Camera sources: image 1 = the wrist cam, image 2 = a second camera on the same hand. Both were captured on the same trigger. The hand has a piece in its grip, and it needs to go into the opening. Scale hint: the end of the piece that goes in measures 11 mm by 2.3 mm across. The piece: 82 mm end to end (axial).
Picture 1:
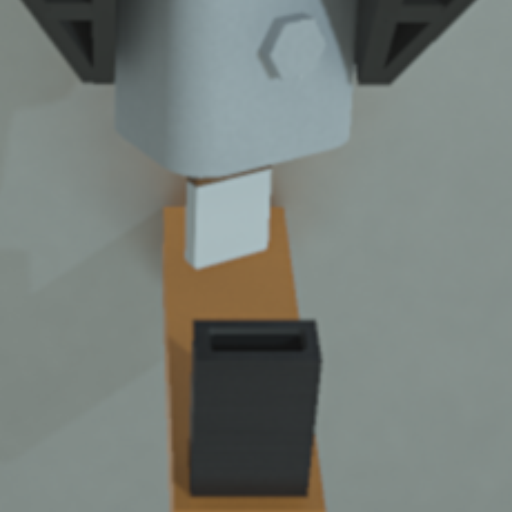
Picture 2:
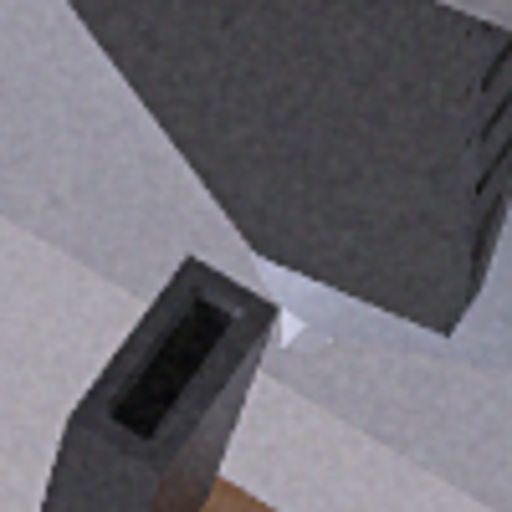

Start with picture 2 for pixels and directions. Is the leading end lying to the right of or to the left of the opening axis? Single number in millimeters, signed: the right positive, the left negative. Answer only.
+5.6
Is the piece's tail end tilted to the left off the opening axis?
No
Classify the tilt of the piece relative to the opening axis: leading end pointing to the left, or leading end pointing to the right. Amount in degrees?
13.1 deg left
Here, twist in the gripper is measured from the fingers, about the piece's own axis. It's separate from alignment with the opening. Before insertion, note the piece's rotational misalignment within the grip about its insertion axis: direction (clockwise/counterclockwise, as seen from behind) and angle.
Counterclockwise, 29.7°
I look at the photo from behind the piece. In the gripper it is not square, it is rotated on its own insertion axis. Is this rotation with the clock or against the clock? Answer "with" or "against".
against
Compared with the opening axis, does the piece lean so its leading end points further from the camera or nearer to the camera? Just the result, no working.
Further
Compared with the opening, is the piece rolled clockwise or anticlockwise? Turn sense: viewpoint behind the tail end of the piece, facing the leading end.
Anticlockwise
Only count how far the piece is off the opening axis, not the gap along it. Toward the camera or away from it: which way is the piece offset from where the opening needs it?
Away
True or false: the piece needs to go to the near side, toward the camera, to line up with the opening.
True
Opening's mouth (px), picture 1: (256, 339)
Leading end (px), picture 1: (226, 255)
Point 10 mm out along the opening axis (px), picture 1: (260, 281)
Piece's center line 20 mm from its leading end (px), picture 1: (231, 109)
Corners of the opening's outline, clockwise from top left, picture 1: (210, 331), (301, 331), (303, 348), (211, 348)
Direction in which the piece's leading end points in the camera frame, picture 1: [-0.01, 0.94, 0.35]
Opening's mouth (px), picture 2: (175, 361)
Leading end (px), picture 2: (298, 276)
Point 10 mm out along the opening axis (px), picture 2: (203, 278)
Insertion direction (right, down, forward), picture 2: [-0.19, 0.60, 0.78]
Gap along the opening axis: 9.9 mm
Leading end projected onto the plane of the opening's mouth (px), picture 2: (267, 358)
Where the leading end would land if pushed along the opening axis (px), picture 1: (223, 312)
